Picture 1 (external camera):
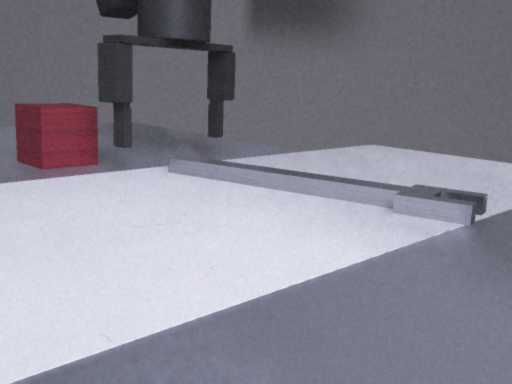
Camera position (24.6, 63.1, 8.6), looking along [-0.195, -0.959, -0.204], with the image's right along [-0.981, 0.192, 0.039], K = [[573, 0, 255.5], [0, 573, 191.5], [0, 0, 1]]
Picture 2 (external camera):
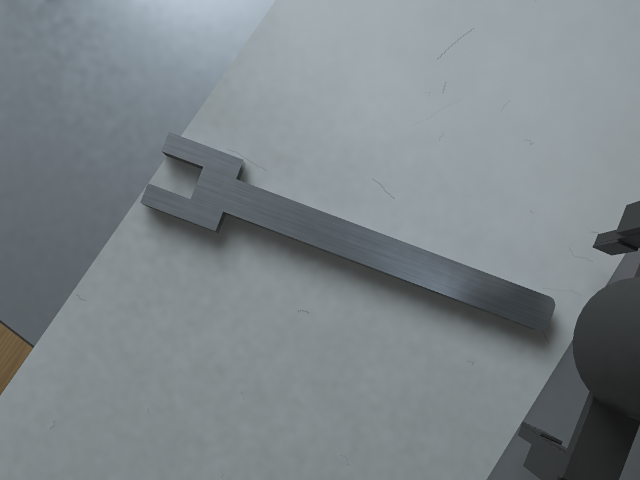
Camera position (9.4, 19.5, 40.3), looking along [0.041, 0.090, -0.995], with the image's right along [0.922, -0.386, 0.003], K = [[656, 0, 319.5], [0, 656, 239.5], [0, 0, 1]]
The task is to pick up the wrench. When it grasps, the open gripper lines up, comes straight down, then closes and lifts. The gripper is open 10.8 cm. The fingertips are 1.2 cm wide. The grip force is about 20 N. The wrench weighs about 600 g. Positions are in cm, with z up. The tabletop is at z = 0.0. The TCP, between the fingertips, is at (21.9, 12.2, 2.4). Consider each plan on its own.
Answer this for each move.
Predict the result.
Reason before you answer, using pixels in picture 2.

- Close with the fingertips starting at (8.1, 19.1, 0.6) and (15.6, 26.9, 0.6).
Open fingertips: (300, 318) and (363, 153)
Their height above the table: 0.6 cm
Way in: clear.
The fingers overlap it by 0.7 cm from their tips.
Width at the pads: 2.0 cm
Once gripped, the pads press on it head-on.
Weight: about 600 g
Center of mass: (332, 235), 0.0 cm horizontally from the middle of where it's gripped
The pads can hold that.
Answer: It's held firmly, and lifts cleanly.

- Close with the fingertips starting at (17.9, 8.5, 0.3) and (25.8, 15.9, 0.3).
Open fingertips: (521, 419) and (586, 254)
Their height above the table: 0.3 cm
Way in: clear.
Between the pads: nothing. They close 0.3 cm to the side of it.
Answer: The fingers miss it, and close on air.

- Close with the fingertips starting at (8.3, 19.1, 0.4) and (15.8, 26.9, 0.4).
Open fingertips: (304, 317) and (367, 153)
Their height above the table: 0.4 cm
Way in: clear.
The fingers overlap it by 0.8 cm from their tips.
Width at the pads: 2.0 cm
Once gripped, the pads press on it head-on.
Weight: about 600 g
Center of mass: (332, 235), 0.3 cm horizontally from the middle of where it's gripped
The pads can hold that.
Answer: It's held firmly, and lifts cleanly.

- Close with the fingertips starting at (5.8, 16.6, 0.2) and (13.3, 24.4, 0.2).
Open fingertips: (282, 371) and (345, 205)
Their height above the table: 0.2 cm
Way in: clear.
The fingers overlap it by 1.0 cm from their tips.
Width at the pads: 2.0 cm
Once gripped, the pads press on it head-on.
Weight: about 600 g
Center of mass: (332, 235), 0.1 cm horizontally from the middle of where it's gripped
The pads can hold that.
Answer: It's held firmly, and lifts cleanly.

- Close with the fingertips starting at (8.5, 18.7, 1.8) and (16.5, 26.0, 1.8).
Open fingertips: (309, 322) and (386, 157)
Their height above the table: 1.8 cm
Way in: clear.
Between the pads: nothing. They close 0.6 cm short of it.
Answer: The fingers miss it, and close on air.

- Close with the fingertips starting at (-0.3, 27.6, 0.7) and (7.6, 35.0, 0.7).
Open fingertips: (120, 242) and (194, 84)
Their height above the table: 0.7 cm
Way in: clear.
The fingers overlap it by 0.5 cm from their tips.
Width at the pads: 4.6 cm
Once gripped, the pads press on it head-on.
Weight: about 600 g
Center of mass: (332, 235), 11.4 cm horizontally from the middle of where it's gripped
That's more twist than the pads can resist.
Answer: It swings in the fingers, since they grip too far from its center of mass.
